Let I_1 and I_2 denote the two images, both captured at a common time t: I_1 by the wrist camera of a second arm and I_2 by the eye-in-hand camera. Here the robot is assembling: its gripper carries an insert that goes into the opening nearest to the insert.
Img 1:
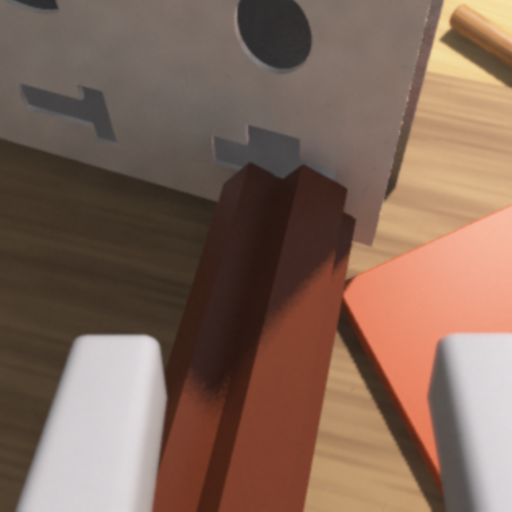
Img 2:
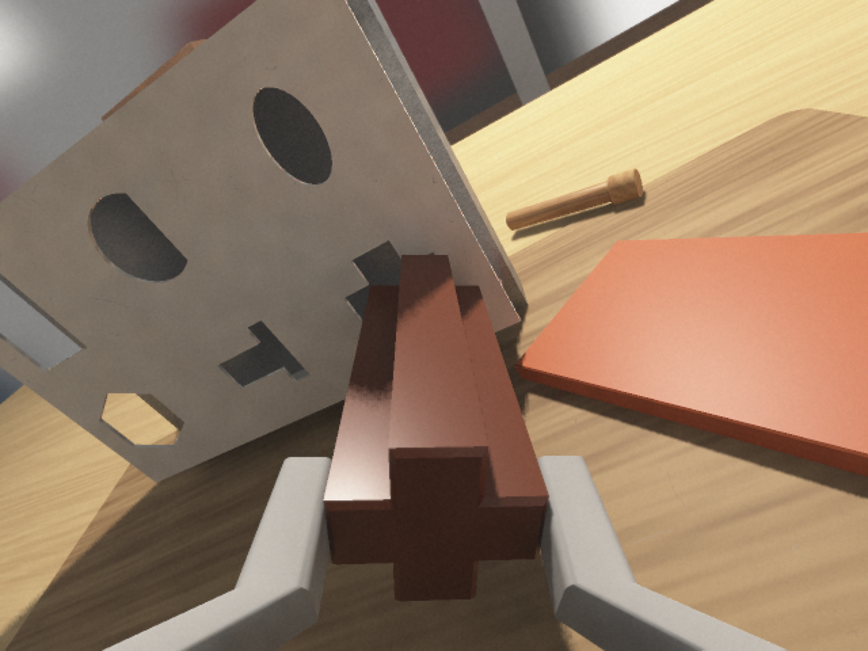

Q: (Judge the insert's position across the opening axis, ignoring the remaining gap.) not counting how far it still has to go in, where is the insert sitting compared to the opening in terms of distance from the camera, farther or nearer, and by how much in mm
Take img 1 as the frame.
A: farther, 5.6 mm

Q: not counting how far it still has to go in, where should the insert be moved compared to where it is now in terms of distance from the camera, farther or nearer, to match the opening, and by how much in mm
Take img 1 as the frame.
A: nearer, 5.6 mm

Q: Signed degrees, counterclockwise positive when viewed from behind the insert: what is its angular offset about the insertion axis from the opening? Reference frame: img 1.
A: -30

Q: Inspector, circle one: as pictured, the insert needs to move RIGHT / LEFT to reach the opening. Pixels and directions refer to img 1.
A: Left

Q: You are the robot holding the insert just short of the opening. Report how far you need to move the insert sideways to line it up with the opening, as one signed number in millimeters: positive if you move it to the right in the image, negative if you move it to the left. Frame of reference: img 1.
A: -9.0 mm

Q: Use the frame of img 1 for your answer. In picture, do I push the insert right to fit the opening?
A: No

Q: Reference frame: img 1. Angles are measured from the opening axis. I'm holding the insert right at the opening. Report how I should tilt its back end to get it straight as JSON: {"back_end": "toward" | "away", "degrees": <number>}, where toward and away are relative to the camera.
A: {"back_end": "away", "degrees": 5}

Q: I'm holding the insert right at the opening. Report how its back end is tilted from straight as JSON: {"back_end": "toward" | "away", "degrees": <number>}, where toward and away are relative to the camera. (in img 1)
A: {"back_end": "toward", "degrees": 5}

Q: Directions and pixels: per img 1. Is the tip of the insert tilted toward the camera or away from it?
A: away

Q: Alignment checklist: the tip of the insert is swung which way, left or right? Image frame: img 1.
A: left
